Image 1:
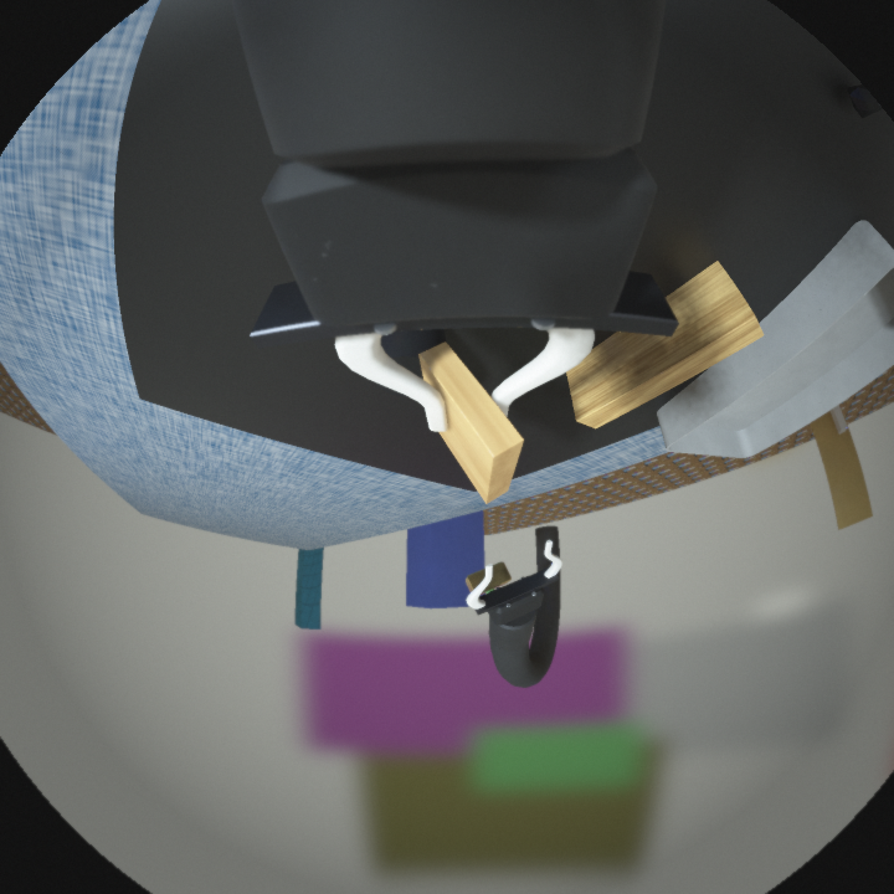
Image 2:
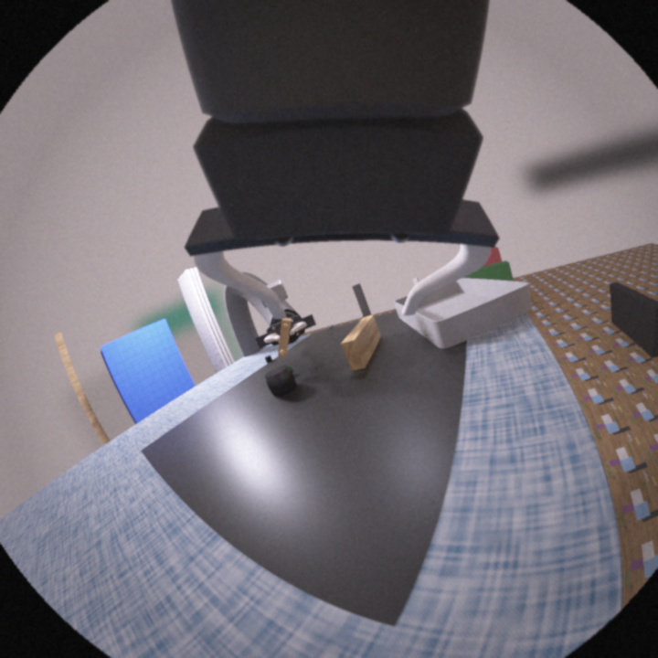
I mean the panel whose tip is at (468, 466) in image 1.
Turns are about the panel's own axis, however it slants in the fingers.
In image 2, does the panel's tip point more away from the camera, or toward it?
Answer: toward

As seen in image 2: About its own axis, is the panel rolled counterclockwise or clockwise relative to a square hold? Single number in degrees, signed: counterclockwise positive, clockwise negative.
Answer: -30

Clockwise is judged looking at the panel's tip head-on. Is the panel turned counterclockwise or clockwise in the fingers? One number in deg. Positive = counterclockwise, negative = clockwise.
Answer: -30

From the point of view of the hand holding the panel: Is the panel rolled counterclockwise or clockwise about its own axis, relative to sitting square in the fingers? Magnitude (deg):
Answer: counterclockwise, 30°

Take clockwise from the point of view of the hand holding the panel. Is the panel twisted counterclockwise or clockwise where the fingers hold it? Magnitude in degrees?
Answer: counterclockwise, 30°
